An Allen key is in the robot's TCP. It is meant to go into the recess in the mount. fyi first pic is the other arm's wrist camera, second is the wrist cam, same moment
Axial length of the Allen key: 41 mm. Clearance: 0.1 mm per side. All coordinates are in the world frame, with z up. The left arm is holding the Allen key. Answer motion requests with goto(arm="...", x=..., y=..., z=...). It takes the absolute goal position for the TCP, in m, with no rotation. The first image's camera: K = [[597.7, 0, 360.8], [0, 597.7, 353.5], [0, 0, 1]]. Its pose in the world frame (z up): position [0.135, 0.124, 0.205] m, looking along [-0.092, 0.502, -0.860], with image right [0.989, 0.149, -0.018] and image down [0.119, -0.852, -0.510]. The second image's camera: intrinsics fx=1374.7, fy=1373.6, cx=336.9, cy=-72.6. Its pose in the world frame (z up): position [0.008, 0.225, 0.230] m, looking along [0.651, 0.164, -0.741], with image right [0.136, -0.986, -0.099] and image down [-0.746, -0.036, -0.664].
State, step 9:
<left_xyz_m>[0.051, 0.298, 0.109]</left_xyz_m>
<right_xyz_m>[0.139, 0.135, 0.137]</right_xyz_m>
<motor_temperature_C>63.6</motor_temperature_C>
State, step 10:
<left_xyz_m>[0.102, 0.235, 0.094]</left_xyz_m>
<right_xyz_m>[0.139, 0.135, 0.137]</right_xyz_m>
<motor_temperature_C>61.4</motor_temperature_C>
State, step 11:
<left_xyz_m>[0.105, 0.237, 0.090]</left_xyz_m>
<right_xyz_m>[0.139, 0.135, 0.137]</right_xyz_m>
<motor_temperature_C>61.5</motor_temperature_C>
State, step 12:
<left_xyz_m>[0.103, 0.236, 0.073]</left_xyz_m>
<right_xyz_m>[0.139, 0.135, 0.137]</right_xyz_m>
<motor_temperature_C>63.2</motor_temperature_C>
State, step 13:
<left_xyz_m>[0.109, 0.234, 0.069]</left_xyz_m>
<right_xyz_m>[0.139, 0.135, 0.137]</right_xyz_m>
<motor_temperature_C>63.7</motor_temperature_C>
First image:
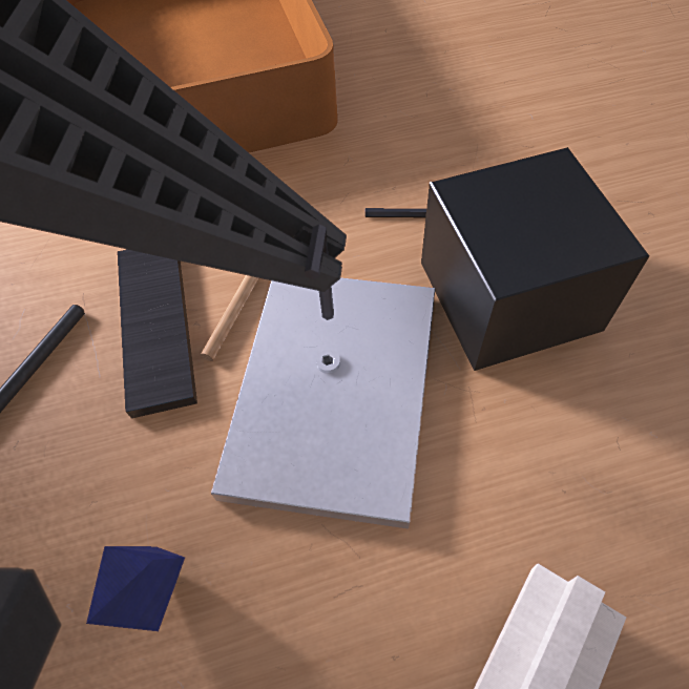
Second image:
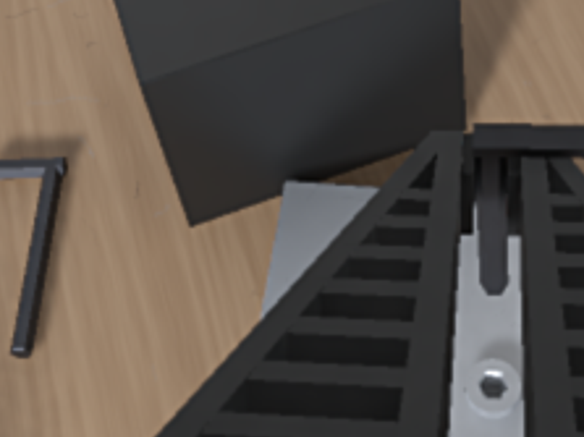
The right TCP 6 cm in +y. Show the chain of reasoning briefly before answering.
Now at [0.139, 0.135, 0.137]
Move by [0.000, 0.060, 0.000]
x: 0.139 + 0.000 = 0.139
y: 0.135 + 0.060 = 0.195
z: 0.137 + 0.000 = 0.137
So: goto(arm="right", x=0.139, y=0.195, z=0.137)

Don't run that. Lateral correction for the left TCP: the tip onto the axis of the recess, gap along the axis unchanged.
goto(arm="left", x=0.107, y=0.234, z=0.069)

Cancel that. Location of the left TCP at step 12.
[0.103, 0.236, 0.073]

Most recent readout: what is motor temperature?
63.7 C
